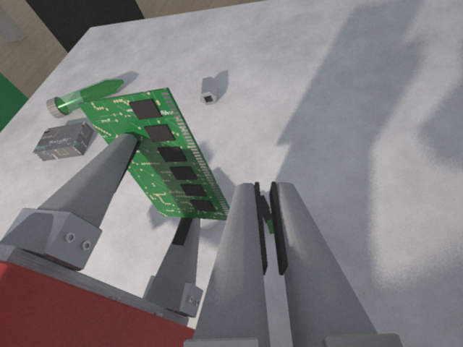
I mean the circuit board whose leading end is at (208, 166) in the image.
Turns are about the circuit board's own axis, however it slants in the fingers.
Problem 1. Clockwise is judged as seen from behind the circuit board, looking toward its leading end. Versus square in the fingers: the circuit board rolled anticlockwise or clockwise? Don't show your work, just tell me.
Anticlockwise
